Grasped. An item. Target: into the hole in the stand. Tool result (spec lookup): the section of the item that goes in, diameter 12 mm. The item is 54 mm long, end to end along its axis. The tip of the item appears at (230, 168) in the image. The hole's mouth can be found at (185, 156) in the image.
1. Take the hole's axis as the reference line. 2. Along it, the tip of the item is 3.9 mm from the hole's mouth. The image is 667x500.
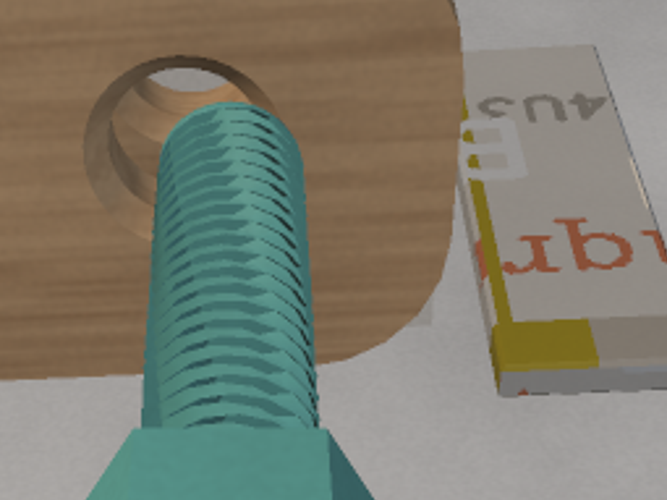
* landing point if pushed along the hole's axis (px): (230, 143)
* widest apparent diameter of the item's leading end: 142 px
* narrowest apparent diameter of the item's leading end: 132 px
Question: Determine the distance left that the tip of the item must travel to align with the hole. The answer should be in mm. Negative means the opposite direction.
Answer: 3.7
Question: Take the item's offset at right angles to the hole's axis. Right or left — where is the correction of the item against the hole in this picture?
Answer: Left
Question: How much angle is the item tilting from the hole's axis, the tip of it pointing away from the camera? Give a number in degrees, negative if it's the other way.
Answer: 0
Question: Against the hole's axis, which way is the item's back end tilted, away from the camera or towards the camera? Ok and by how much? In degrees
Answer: 0 degrees
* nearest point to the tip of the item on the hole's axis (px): (184, 182)
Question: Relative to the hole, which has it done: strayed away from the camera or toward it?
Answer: toward
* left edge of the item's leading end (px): (159, 166)
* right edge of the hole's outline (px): (263, 159)
